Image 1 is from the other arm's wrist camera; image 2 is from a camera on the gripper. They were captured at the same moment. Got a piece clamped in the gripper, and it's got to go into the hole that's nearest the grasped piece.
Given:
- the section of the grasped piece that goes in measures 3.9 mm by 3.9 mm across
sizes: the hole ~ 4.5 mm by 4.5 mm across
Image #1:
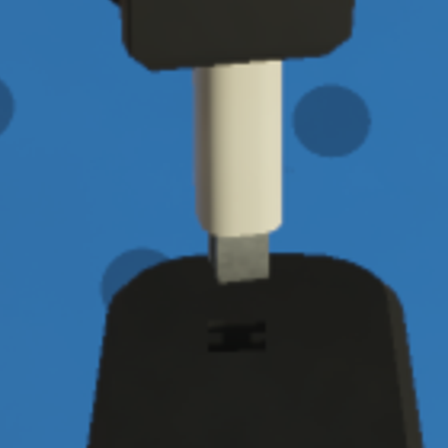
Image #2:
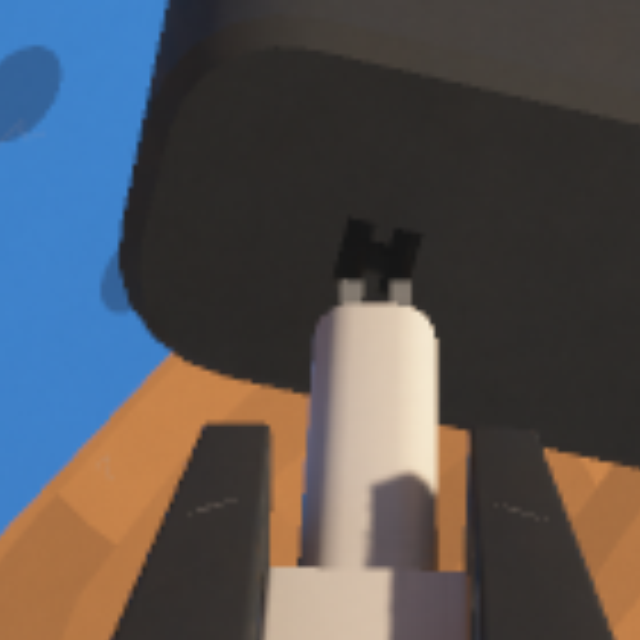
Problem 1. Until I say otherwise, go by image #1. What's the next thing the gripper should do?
Twist the piece 12.8 degrees clockwise, as seen from its rear end. Then slide it straight in.
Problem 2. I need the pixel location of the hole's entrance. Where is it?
[236, 336]
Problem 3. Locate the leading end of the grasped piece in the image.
[238, 269]
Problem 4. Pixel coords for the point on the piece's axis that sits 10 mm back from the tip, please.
[237, 150]
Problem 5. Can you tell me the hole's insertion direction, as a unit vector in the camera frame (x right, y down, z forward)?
[0.00, 0.94, 0.35]
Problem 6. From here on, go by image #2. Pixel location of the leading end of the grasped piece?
[375, 310]
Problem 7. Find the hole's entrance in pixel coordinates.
[376, 259]
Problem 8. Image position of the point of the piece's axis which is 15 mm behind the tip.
[371, 466]
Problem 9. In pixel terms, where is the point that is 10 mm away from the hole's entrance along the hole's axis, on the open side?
[374, 352]
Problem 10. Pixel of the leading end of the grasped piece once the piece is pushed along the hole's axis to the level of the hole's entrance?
[377, 256]
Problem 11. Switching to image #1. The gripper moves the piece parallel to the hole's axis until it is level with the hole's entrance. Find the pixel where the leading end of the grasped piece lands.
[238, 336]
